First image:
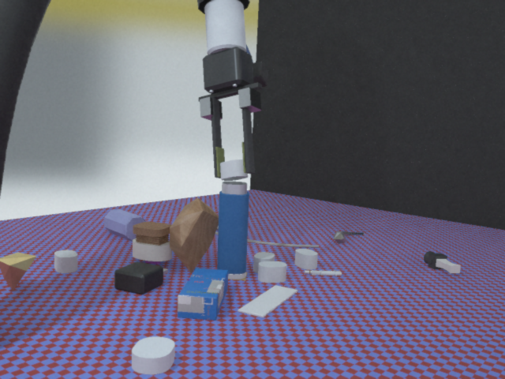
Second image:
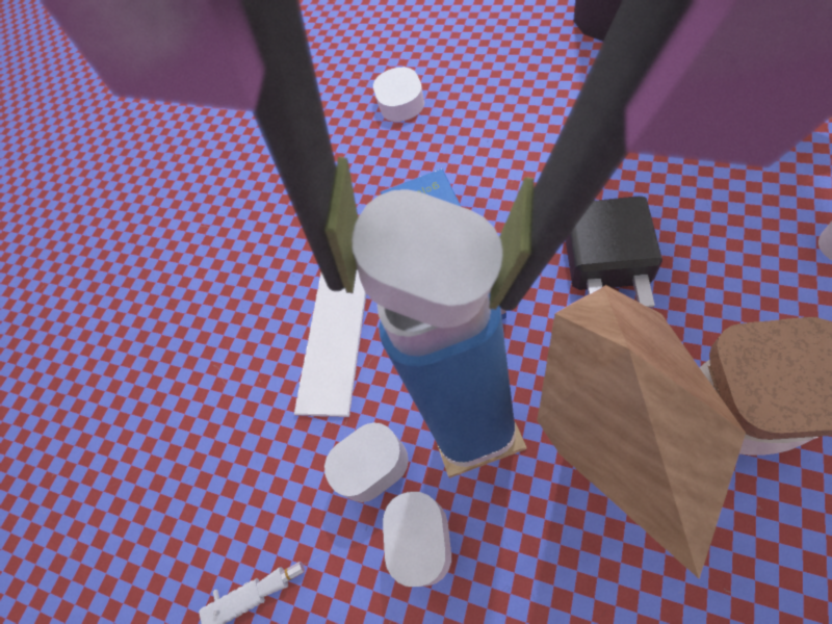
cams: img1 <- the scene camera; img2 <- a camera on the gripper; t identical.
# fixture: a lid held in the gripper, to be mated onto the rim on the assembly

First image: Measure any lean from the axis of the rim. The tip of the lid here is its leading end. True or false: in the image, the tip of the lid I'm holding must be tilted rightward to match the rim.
False
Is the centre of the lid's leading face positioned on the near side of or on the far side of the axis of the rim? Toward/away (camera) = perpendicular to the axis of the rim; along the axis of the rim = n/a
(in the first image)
Near side
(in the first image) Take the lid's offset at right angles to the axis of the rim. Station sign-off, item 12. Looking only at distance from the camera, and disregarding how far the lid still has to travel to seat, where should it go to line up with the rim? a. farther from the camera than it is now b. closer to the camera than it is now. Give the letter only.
a
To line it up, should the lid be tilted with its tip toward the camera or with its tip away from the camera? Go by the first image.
Tilt it 19° with its tip away from the camera.
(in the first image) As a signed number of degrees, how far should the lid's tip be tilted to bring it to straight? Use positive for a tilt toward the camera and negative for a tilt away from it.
-19°
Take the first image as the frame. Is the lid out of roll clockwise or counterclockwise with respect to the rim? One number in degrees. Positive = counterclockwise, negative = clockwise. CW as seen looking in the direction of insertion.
-40
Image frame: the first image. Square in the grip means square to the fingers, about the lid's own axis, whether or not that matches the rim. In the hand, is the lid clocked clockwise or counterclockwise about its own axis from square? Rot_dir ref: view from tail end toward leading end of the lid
Clockwise
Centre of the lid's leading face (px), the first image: (234, 178)
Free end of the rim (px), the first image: (234, 183)
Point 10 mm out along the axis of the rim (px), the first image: (234, 174)
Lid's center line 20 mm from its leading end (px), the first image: (233, 162)
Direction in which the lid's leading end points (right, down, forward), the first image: [0.07, 0.99, -0.12]
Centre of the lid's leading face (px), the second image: (423, 276)
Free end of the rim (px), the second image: (431, 296)
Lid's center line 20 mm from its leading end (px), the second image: (427, 245)
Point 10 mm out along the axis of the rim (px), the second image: (424, 275)
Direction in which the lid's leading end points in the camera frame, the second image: [-0.02, 0.29, 0.96]
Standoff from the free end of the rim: 6 mm
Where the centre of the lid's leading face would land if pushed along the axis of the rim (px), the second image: (427, 288)
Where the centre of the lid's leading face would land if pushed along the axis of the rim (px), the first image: (234, 183)
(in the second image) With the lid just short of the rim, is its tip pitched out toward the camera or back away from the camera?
Back away from the camera
